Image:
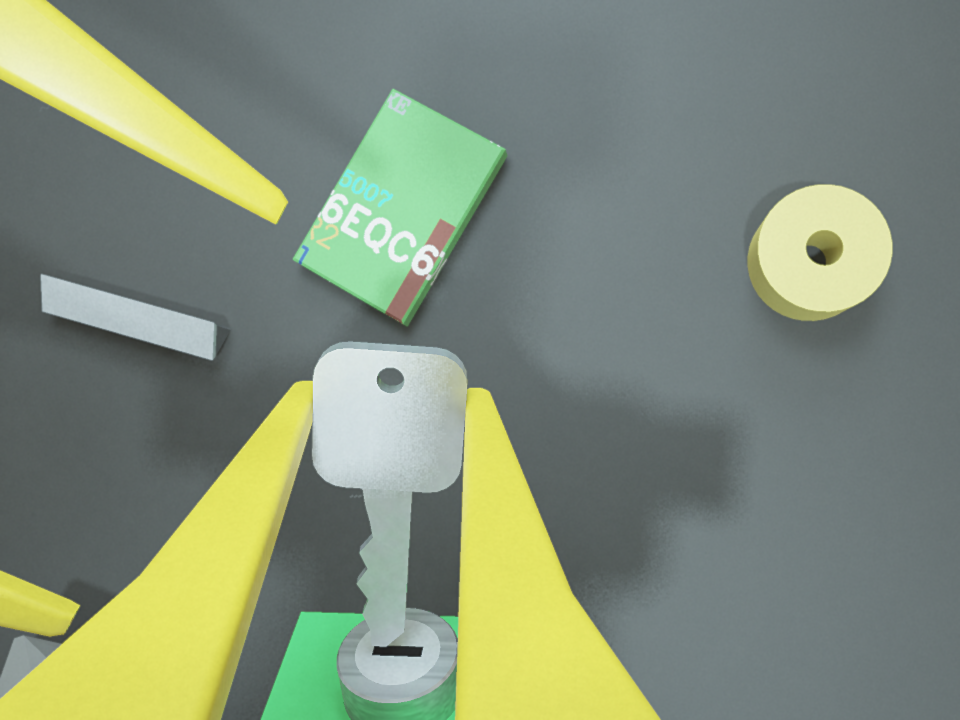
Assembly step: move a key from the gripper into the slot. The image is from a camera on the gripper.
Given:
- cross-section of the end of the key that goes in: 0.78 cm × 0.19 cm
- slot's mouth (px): [397, 651]
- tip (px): [379, 642]
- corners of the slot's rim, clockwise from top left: [374, 645], [423, 646], [421, 657], [371, 655]
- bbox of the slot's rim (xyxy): [371, 645, 423, 657]
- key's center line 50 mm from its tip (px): [392, 350]
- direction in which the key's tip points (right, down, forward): [-0.07, 0.94, 0.35]
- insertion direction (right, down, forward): [0.07, 0.87, 0.49]
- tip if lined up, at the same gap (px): [396, 643]
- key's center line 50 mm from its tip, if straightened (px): [333, 376]
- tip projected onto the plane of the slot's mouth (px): [380, 650]
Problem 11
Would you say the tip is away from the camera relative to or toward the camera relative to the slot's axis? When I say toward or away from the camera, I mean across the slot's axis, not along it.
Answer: away
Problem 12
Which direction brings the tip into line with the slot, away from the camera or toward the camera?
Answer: toward
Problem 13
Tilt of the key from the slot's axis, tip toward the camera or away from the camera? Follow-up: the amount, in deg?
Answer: toward, 8°
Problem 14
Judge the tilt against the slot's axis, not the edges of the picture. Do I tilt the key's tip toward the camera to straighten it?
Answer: No.
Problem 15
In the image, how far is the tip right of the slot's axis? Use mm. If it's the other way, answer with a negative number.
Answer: -2.7
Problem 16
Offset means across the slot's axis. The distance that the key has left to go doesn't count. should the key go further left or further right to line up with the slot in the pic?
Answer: further right
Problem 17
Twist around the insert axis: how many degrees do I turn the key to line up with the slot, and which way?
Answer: 7°, clockwise
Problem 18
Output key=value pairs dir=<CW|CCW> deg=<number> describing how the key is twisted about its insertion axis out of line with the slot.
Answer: dir=CCW deg=7
